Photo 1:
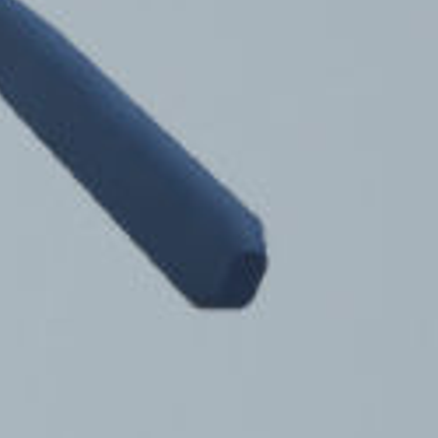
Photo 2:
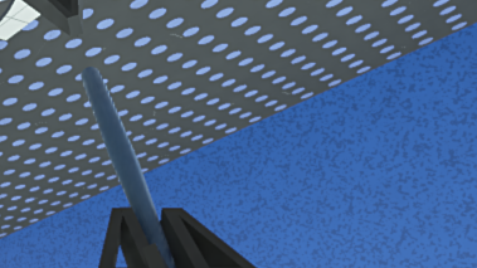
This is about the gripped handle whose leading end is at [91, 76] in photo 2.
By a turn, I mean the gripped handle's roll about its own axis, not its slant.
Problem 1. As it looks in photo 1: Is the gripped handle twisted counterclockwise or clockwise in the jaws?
clockwise
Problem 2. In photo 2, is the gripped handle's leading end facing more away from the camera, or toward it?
away
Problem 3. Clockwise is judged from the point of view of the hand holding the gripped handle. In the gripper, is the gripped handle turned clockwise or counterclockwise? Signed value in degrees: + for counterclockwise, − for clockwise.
29
